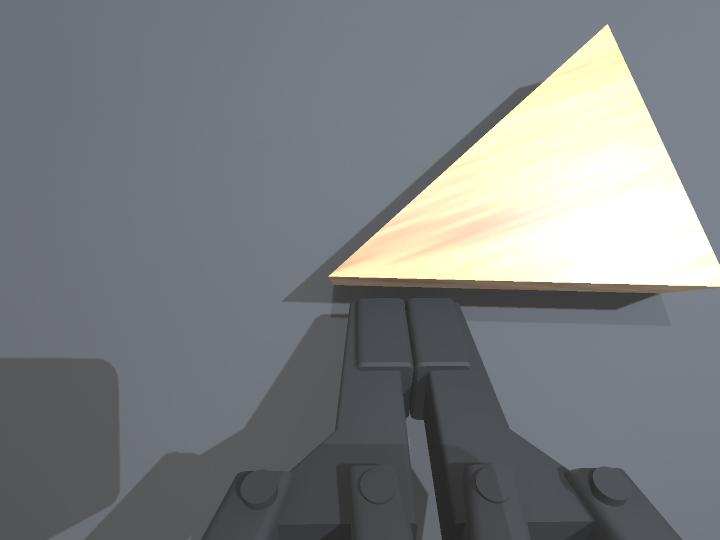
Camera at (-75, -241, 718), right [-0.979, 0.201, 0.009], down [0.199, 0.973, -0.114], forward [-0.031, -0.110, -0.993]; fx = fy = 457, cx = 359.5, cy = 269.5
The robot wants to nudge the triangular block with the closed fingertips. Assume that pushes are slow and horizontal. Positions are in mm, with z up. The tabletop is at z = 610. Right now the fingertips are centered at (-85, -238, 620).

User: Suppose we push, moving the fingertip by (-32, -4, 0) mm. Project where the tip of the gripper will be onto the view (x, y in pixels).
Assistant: (541, 279)

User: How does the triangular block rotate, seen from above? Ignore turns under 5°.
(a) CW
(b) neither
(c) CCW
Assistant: b

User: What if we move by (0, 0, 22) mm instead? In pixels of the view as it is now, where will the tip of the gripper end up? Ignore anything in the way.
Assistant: (416, 325)
